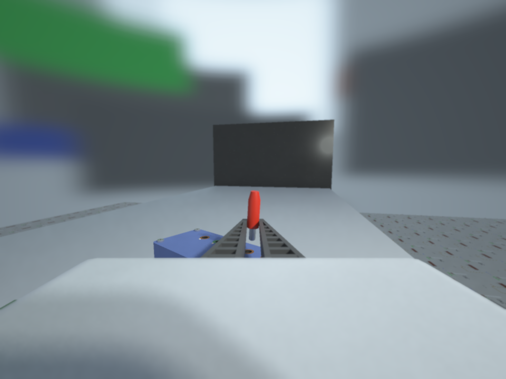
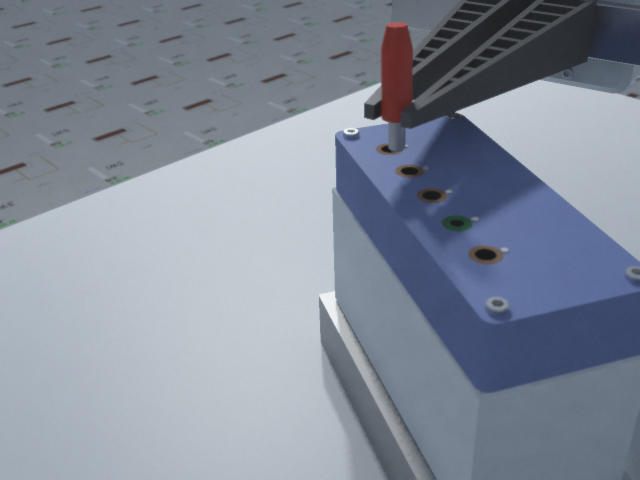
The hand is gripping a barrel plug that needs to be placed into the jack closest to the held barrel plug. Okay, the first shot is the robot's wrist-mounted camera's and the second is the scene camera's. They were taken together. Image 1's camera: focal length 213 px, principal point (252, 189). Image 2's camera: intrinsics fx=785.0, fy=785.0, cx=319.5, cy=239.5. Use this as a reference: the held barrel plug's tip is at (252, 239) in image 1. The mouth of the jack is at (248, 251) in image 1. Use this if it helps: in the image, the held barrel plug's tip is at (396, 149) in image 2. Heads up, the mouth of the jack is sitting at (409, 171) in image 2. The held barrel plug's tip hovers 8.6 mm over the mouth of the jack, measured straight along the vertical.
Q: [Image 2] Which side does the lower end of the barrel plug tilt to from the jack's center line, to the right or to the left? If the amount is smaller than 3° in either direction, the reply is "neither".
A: neither
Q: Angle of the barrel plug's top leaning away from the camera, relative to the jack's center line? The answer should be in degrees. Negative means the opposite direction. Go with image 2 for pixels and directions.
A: 4.2
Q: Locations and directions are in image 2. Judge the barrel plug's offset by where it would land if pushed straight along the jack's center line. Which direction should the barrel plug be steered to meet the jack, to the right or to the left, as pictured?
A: It should be steered to the right.
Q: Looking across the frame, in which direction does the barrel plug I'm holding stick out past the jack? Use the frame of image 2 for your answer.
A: To the left.
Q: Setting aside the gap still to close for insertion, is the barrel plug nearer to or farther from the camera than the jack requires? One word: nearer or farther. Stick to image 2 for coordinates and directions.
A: nearer
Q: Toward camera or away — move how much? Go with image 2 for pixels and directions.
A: 1.5 mm away from the camera.
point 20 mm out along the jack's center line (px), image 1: (248, 227)
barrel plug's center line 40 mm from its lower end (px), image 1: (254, 192)
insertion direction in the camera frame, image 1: [0.00, 0.99, 0.11]
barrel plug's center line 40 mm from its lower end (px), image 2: (396, 27)
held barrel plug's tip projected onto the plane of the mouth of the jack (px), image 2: (396, 172)
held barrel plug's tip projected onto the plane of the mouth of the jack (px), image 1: (252, 249)
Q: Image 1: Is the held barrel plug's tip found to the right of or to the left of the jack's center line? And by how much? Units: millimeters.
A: right, 3.1 mm
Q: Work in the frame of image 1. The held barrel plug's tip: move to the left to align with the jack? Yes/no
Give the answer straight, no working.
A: yes
